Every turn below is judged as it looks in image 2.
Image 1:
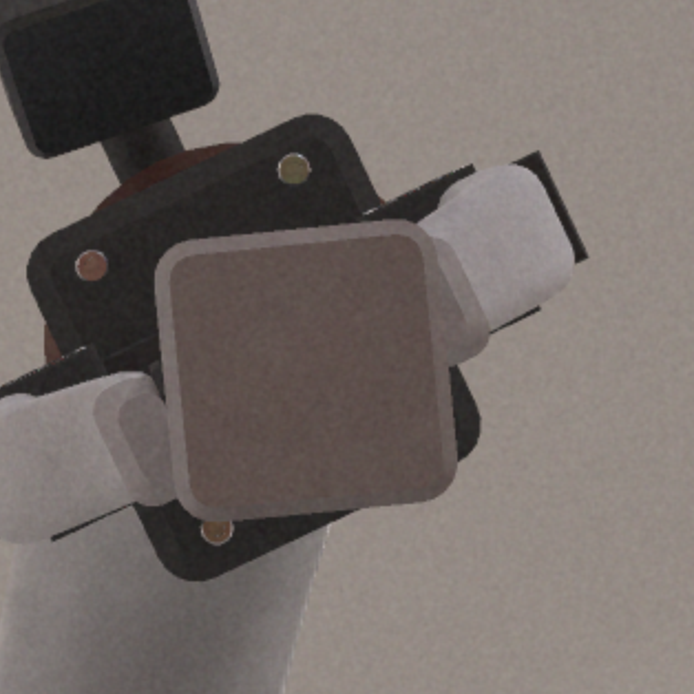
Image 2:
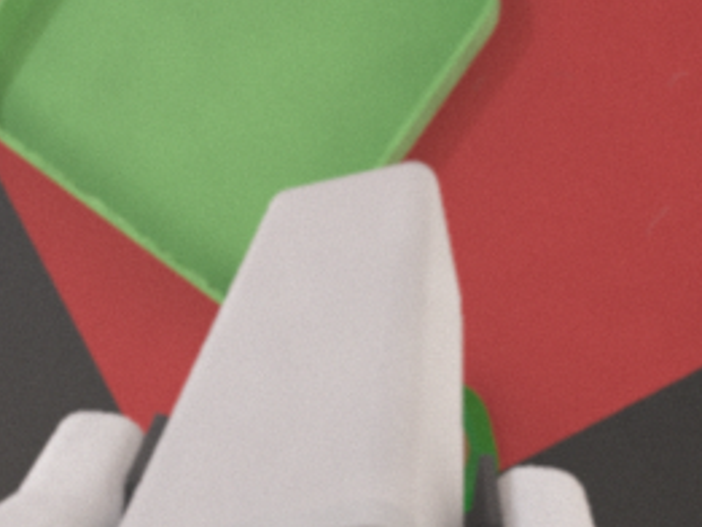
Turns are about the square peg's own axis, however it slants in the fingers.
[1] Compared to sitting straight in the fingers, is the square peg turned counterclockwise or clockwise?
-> Counterclockwise
